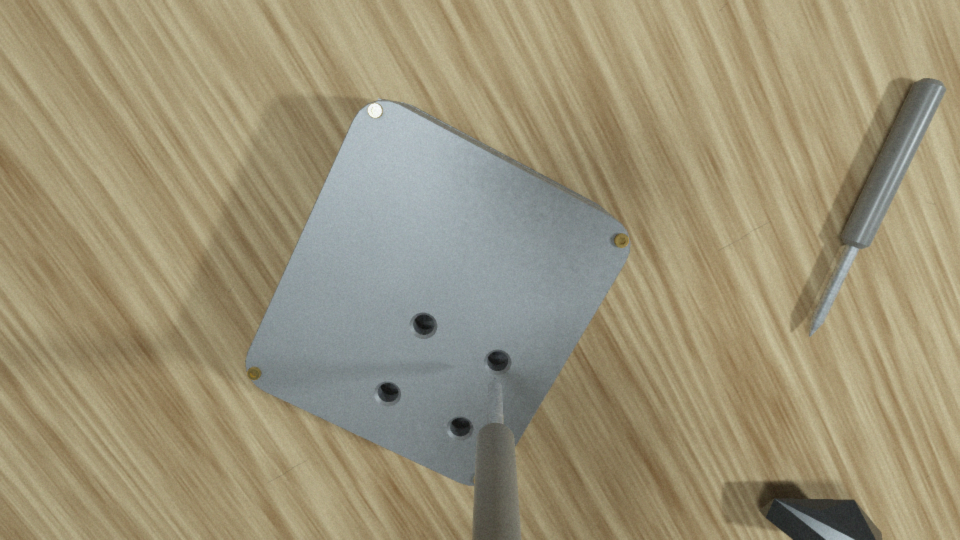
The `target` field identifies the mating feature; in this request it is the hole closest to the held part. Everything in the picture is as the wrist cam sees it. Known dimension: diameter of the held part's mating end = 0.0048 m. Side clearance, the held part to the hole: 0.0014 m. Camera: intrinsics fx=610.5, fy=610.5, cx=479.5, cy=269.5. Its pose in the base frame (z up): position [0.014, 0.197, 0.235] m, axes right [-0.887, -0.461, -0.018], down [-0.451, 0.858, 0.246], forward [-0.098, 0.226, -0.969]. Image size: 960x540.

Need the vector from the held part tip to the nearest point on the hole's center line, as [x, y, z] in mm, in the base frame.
[-0.6, -1.2, 0.0]

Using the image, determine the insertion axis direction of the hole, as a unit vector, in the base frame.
[0.00, 0.00, -1.00]

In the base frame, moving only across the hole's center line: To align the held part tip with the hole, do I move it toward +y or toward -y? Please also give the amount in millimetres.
-y, 1 mm

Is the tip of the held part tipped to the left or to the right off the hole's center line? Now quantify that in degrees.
0°

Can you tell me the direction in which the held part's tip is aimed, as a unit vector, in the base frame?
[0.00, 0.00, -1.00]

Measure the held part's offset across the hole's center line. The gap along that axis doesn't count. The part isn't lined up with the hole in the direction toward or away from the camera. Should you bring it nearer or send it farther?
Nearer

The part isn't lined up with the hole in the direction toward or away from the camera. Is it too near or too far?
Too far

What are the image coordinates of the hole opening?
(497, 362)

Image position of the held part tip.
(494, 378)

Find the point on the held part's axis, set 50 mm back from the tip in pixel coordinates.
(495, 459)

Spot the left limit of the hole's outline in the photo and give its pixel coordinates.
(486, 362)

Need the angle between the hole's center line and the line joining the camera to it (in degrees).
23°

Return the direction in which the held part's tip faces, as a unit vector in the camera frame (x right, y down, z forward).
[0.02, -0.25, 0.97]

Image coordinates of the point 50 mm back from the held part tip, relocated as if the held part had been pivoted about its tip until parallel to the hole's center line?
(495, 459)

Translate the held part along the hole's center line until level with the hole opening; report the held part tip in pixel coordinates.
(494, 364)

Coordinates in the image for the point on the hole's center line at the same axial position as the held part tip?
(497, 376)

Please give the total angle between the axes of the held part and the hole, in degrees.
0°
